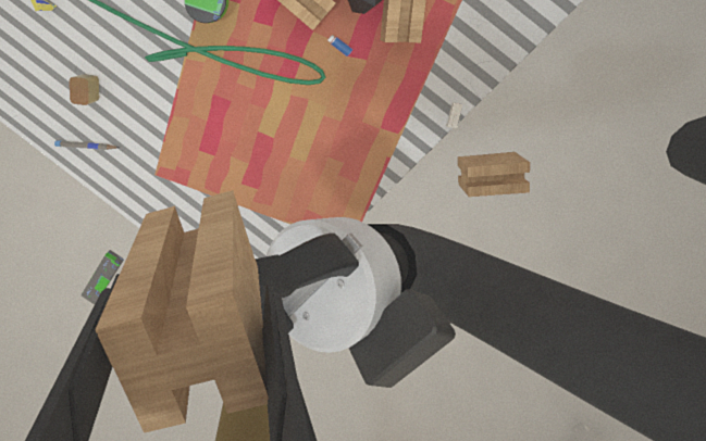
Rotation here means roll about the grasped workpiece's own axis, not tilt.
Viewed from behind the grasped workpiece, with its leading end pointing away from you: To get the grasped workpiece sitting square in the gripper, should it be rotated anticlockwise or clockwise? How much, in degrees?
19.1° clockwise
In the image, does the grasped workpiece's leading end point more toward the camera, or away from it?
Away
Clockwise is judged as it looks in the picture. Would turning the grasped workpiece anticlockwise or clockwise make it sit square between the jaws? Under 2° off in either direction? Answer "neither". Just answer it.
Clockwise
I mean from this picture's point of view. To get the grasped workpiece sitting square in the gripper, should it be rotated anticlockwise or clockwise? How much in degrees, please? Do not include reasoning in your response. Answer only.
19.1° clockwise
